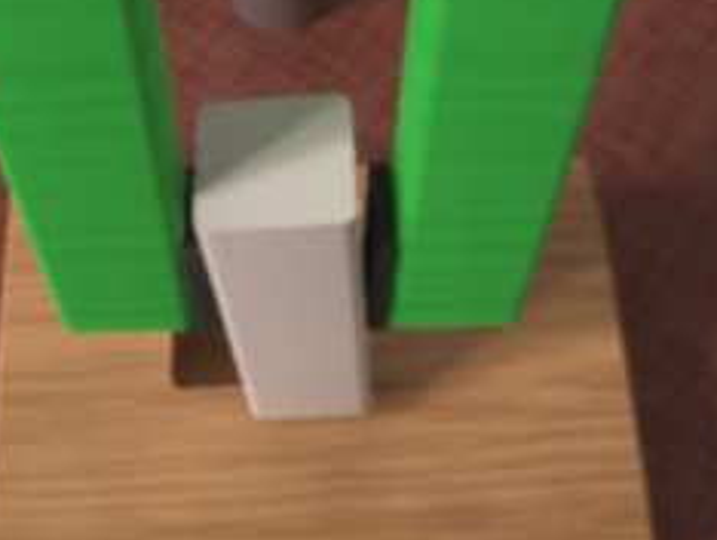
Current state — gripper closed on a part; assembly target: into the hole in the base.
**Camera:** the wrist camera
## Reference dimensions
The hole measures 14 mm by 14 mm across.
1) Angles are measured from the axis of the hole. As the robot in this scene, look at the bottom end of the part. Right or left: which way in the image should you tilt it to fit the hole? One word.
left
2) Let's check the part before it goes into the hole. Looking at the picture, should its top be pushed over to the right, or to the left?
Right
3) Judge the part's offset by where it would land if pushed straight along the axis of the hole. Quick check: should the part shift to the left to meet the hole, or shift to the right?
It should shift to the left.
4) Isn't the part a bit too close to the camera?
Yes
